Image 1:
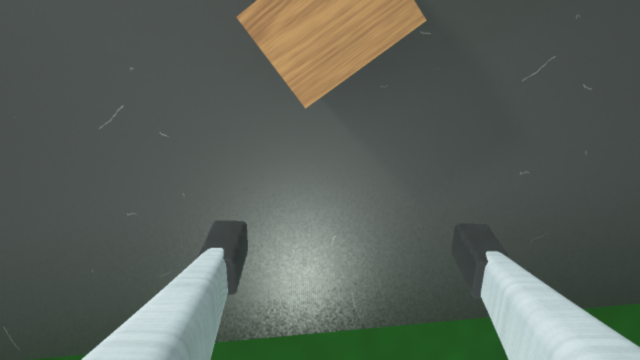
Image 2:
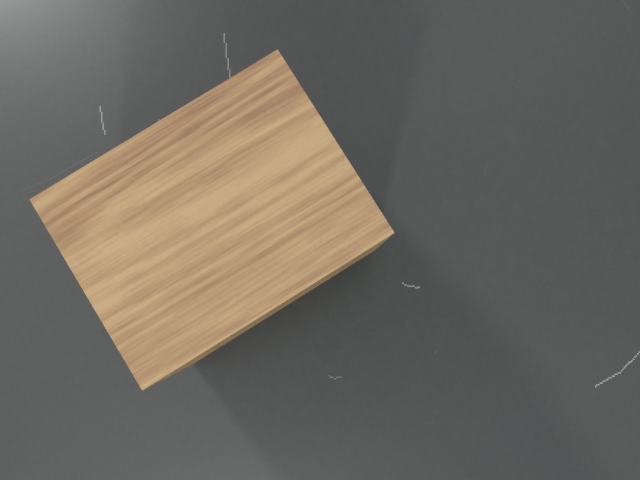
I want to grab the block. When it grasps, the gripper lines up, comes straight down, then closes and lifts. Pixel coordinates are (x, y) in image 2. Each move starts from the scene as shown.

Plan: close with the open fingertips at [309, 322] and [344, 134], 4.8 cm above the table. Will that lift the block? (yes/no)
no

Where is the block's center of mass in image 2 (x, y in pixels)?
[229, 229]

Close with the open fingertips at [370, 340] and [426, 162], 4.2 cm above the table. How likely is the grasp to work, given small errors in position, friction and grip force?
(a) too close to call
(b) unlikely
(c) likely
b
